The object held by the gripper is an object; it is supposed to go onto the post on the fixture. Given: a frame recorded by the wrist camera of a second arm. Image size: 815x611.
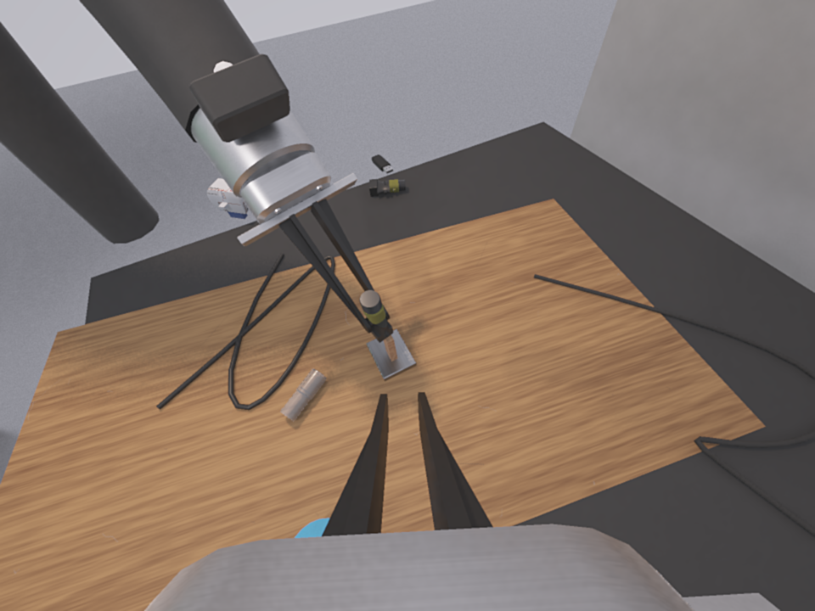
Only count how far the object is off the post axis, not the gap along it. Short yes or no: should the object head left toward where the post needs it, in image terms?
No
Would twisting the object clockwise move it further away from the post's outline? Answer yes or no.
No
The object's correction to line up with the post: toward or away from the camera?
Toward
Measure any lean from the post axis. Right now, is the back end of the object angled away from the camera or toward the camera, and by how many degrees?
Toward the camera, 5 degrees
